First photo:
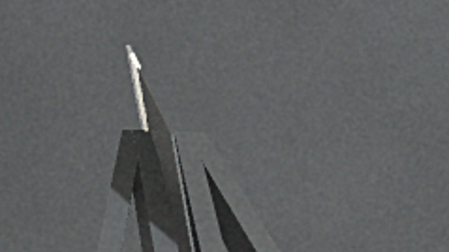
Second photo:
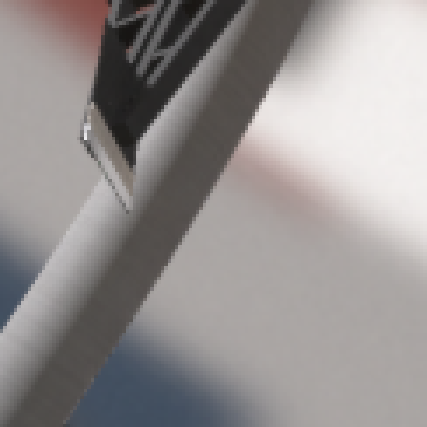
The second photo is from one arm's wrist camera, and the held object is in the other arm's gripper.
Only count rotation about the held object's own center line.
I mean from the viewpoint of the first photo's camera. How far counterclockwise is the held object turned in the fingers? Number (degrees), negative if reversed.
14.6
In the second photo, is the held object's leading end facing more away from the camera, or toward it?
toward
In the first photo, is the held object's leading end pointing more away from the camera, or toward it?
away
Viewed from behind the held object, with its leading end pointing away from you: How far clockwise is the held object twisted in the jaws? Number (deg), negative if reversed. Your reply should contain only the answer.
-14.6
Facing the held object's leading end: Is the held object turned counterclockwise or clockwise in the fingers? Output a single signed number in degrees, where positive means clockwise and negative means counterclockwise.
14.6
